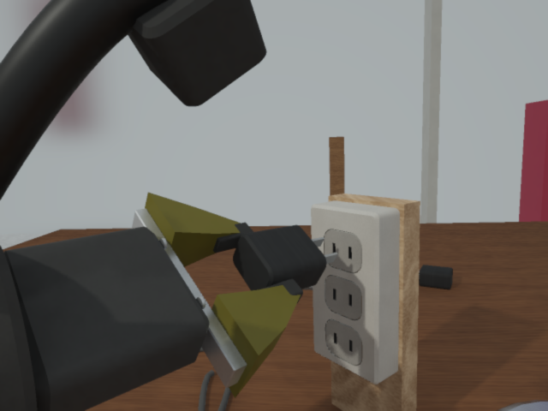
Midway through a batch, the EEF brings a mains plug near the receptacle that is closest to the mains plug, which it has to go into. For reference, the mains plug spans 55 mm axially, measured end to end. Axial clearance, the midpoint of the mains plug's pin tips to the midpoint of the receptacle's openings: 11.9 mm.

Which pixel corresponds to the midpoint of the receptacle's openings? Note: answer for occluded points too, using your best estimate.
(341, 250)
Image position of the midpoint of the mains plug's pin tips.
(328, 249)
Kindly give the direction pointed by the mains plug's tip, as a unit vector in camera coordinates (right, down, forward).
[0.79, -0.10, 0.60]
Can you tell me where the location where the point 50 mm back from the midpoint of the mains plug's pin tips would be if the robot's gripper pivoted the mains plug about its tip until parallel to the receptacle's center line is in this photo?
(258, 268)
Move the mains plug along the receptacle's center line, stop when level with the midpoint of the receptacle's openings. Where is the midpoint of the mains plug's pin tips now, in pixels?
(342, 245)
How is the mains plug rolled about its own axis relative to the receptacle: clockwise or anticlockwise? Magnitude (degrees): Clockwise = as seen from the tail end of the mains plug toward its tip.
Clockwise, 34 degrees
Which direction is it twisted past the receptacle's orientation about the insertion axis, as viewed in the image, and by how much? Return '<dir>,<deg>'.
clockwise,34
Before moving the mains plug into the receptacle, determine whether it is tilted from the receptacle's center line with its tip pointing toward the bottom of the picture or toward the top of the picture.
Down
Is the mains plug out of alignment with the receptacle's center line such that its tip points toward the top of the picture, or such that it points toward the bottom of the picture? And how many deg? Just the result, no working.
Down, 2 degrees
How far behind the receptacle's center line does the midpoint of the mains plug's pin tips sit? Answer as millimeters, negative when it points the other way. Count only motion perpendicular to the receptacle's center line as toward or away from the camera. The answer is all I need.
-2.1
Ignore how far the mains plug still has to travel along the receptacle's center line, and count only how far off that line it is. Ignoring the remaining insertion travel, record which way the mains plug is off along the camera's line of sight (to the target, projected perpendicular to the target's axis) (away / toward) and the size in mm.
Toward, 2.1 mm
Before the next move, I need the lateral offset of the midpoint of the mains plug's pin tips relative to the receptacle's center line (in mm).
3.6 mm
